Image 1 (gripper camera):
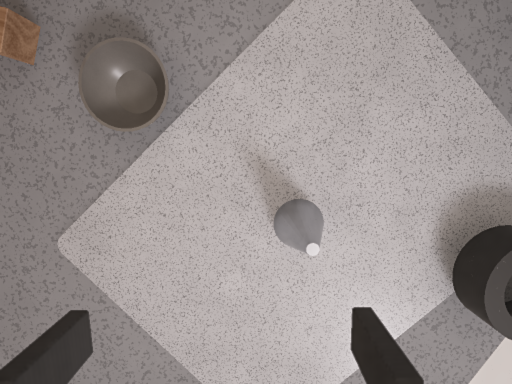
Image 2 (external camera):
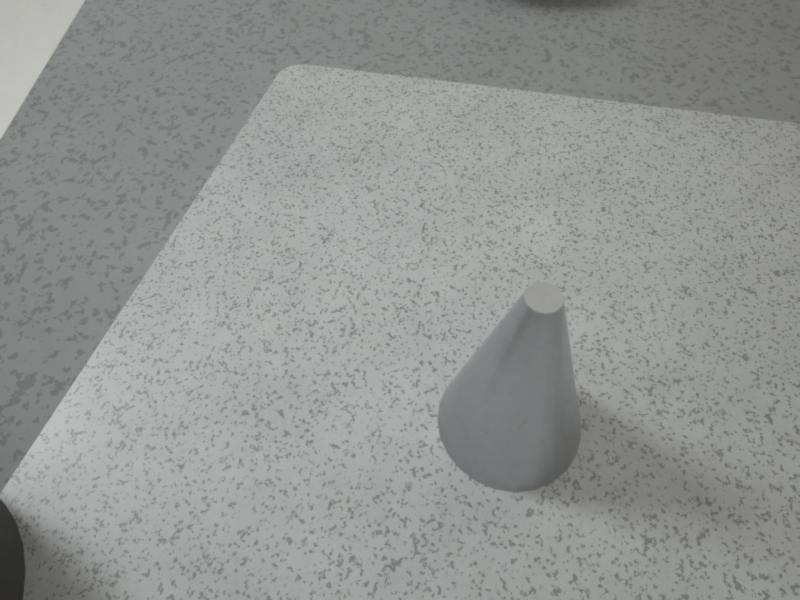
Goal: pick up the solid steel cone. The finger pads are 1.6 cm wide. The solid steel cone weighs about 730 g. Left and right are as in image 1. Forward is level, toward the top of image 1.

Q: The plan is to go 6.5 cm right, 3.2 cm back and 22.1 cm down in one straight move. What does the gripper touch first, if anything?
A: The table
